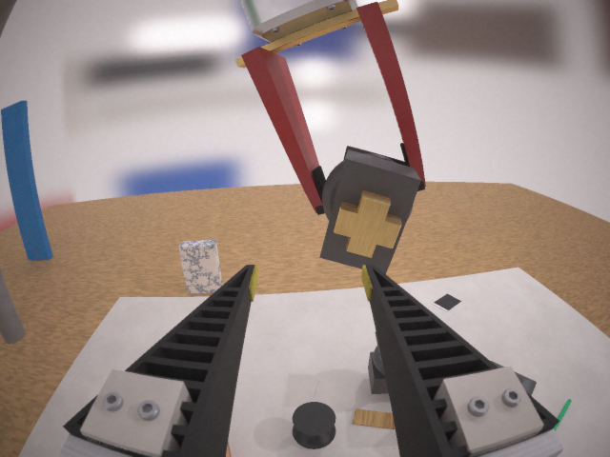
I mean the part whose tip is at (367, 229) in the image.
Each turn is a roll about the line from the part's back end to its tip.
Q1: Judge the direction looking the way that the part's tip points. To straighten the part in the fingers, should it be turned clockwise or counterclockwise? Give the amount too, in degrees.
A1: clockwise, 32 deg
